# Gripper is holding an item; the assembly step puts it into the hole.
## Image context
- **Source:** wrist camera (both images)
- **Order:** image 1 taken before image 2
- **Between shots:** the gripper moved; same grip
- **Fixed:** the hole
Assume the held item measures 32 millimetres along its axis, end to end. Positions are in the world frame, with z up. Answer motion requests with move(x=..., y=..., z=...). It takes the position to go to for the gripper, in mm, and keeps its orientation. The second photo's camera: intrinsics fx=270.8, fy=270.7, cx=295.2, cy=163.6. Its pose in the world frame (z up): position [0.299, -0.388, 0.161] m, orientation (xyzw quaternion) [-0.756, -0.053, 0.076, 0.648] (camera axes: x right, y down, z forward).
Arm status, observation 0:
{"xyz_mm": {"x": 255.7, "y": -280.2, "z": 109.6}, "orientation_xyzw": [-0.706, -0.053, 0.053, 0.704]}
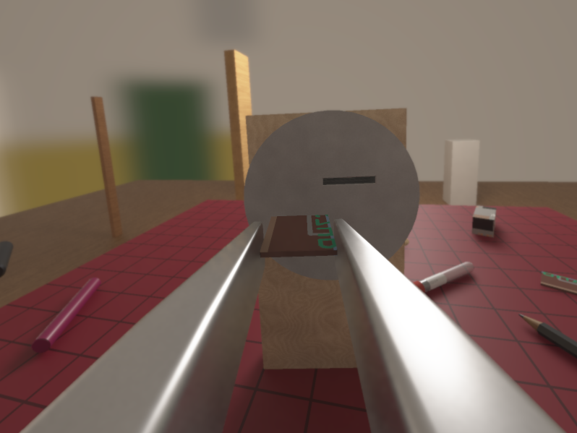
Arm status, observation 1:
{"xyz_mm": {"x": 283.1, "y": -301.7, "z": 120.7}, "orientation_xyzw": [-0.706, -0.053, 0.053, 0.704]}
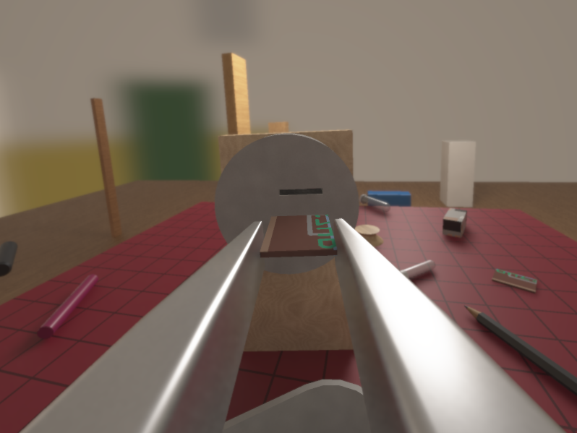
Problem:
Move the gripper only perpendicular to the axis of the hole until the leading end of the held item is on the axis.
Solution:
move(x=283.3, y=-301.7, z=120.9)
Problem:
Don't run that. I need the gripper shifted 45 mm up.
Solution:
move(x=283.1, y=-301.7, z=165.7)
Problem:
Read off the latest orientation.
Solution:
[-0.706, -0.053, 0.053, 0.704]
